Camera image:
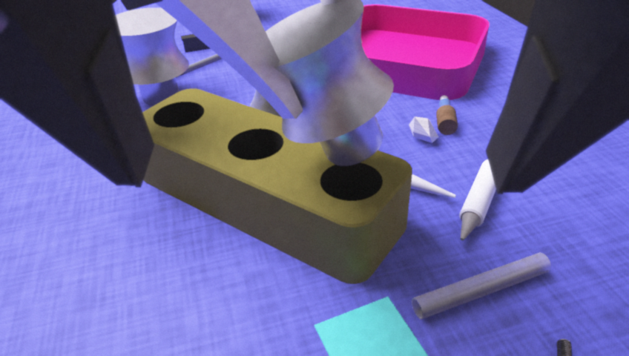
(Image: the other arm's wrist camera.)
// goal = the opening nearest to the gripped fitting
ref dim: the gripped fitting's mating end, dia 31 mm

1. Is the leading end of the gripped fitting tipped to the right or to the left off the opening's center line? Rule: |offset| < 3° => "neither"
right

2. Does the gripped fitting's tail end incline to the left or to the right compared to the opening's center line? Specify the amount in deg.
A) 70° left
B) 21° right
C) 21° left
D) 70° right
C

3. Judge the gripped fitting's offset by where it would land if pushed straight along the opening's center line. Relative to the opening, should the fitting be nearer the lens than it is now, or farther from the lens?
Nearer

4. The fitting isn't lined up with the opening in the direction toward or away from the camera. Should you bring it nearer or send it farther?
Nearer

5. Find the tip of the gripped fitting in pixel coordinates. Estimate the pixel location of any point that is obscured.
(355, 146)

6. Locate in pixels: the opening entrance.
(351, 180)

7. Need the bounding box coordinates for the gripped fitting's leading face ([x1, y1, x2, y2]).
[329, 128, 382, 165]

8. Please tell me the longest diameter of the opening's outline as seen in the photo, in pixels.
63

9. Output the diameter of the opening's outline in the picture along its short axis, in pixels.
39

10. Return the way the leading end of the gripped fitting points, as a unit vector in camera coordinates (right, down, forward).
[0.40, 0.72, 0.56]

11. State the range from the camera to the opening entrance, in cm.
24.8 cm

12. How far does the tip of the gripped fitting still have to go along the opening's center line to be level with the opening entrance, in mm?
13 mm

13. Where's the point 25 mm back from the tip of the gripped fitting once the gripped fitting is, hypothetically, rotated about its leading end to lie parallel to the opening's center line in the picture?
(356, 103)

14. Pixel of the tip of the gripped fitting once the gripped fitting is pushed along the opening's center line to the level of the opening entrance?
(355, 166)

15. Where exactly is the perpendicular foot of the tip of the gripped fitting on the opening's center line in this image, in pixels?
(351, 160)
